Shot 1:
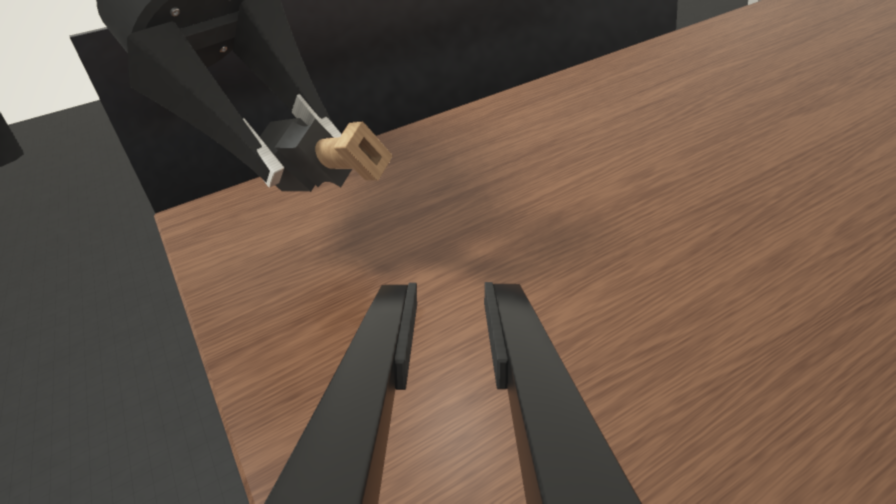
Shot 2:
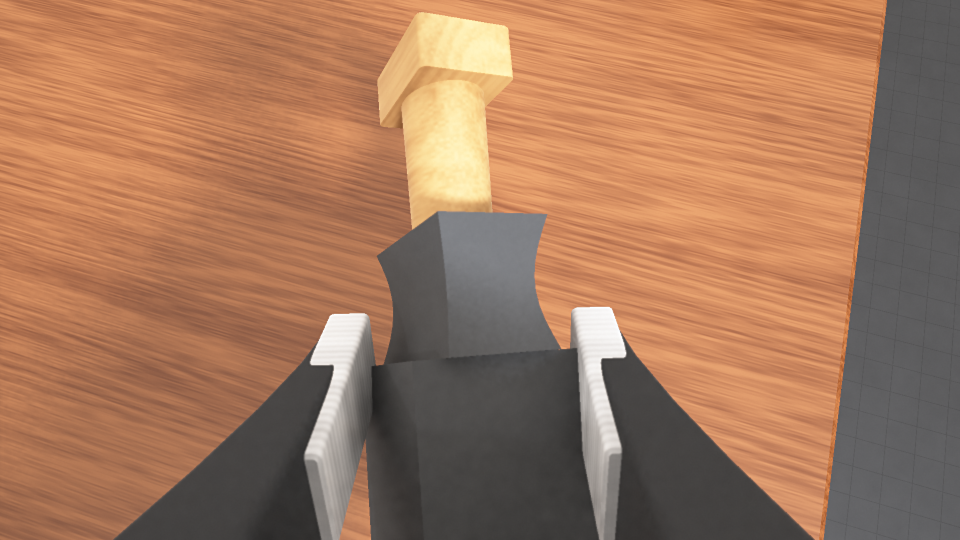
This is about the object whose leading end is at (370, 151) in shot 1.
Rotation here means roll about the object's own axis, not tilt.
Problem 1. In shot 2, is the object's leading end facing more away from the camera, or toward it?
Away
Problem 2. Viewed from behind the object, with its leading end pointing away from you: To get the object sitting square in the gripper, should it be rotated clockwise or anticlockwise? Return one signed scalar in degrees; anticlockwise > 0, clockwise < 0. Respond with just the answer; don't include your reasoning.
26.1
